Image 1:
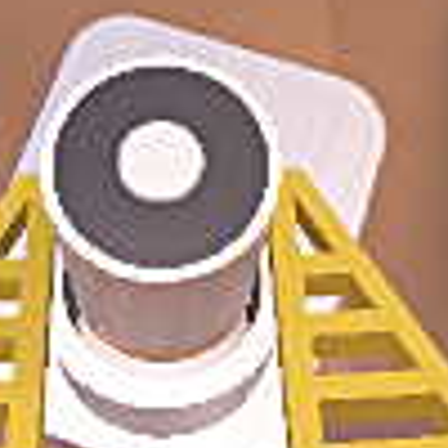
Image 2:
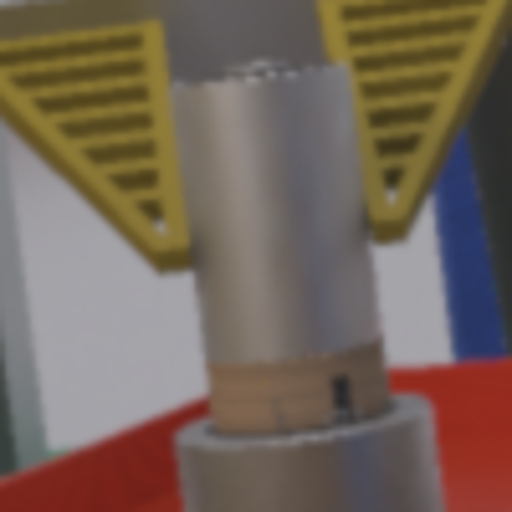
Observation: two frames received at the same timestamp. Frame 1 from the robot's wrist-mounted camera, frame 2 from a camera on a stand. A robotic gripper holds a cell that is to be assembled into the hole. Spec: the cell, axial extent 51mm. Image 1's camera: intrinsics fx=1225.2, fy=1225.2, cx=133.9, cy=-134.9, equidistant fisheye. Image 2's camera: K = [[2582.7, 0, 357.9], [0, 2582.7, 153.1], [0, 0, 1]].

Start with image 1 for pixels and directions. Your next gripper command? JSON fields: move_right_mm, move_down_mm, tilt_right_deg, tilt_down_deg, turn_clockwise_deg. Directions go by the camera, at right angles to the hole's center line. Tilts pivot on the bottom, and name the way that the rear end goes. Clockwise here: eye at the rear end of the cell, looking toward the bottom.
{"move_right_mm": 0.0, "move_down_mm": 1.0, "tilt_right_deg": 0, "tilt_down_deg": 0, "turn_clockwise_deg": 0}
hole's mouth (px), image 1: [162, 283]
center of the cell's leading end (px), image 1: [162, 276]
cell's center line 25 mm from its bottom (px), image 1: [161, 228]
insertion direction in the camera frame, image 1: [0.02, 0.55, 0.84]
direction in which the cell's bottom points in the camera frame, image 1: [0.03, 0.55, 0.84]
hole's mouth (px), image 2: [303, 417]
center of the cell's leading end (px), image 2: [303, 417]
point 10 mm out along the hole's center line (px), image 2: [294, 349]
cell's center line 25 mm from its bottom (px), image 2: [280, 246]
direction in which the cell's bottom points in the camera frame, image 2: [0.13, 0.99, 0.05]
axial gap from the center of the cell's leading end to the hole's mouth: 0.2 mm
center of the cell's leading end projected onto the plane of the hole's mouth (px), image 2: [303, 418]
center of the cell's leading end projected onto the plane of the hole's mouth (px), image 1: [162, 276]

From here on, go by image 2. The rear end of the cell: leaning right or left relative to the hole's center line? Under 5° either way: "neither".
neither
